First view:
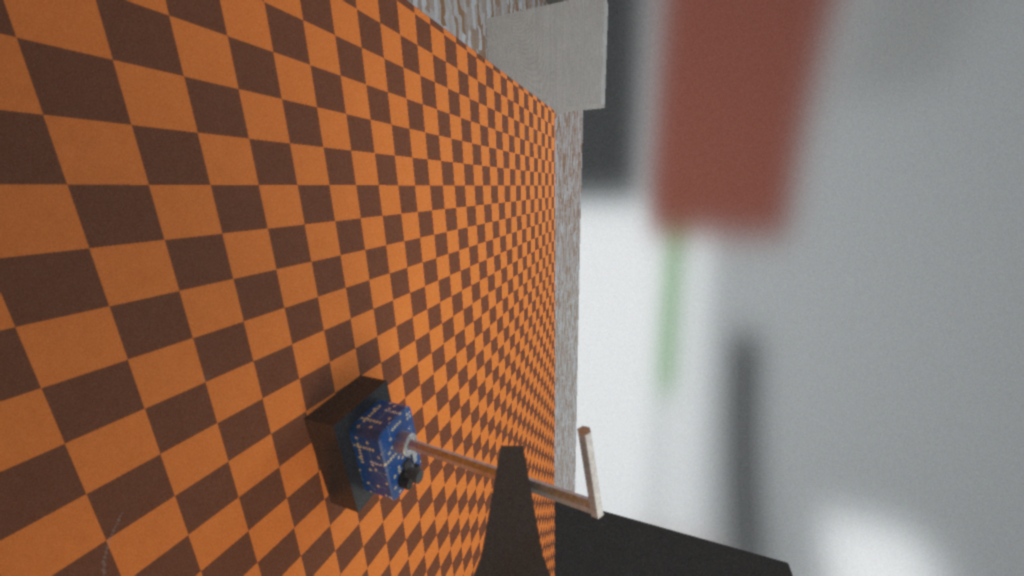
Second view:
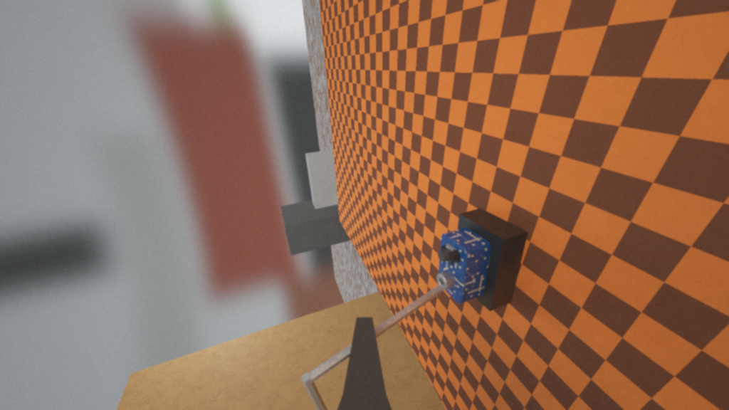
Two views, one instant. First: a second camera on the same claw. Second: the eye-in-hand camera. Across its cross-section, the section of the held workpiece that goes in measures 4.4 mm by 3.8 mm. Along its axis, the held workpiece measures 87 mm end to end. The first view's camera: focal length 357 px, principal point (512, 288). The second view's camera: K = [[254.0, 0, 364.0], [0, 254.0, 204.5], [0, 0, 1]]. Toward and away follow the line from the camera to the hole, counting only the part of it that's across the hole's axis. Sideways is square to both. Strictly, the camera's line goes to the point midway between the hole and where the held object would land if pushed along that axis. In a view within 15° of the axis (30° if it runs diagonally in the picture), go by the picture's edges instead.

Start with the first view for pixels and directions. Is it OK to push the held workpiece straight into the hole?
No. Swing the held workpiece's rear end 3 deg up in the image and 12 deg farther from the camera, pivoting on its tip. Move the held workpiece 3.3 mm farther from the camera. Then guide it straight in.

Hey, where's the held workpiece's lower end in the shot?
(410, 444)

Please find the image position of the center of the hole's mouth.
(411, 444)

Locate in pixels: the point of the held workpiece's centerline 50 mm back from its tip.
(505, 476)

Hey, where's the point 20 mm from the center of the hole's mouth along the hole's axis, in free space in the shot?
(449, 455)

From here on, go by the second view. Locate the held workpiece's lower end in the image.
(440, 288)

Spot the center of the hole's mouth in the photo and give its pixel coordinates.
(441, 281)

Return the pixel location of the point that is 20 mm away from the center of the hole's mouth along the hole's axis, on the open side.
(411, 292)

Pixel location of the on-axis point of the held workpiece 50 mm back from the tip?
(369, 337)

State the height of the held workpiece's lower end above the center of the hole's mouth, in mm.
1.8 mm

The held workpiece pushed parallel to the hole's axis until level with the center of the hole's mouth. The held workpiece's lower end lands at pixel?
(442, 287)

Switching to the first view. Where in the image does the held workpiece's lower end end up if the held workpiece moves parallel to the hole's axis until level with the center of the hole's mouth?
(407, 443)
